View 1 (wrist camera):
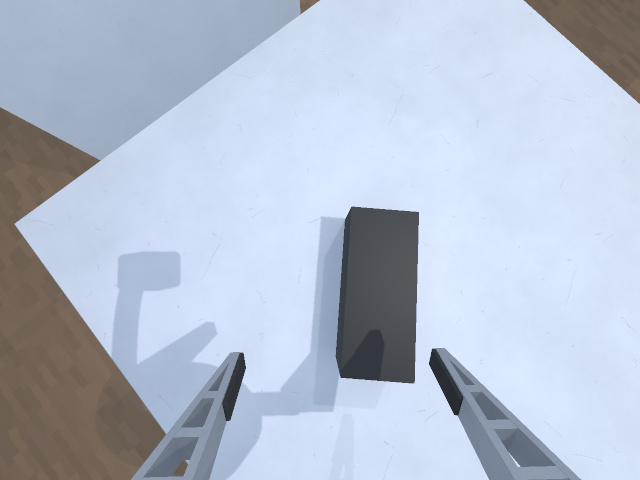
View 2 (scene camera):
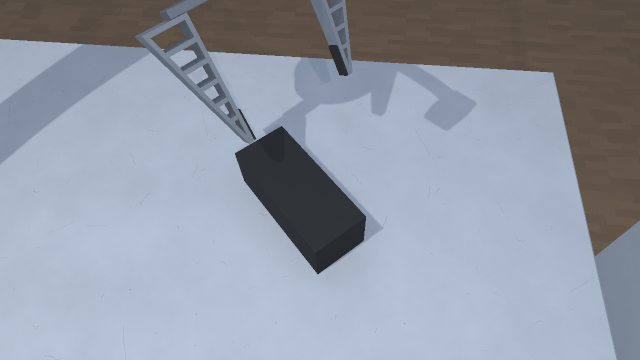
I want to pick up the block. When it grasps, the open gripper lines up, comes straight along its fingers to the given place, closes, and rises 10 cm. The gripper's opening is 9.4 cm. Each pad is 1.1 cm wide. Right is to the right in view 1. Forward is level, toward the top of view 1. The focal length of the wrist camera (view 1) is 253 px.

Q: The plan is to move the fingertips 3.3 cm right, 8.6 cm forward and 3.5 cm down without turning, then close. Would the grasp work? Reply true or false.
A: false

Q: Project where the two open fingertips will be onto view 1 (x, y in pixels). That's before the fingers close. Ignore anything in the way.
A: (311, 211) and (446, 209)

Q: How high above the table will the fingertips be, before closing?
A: 5.2 cm
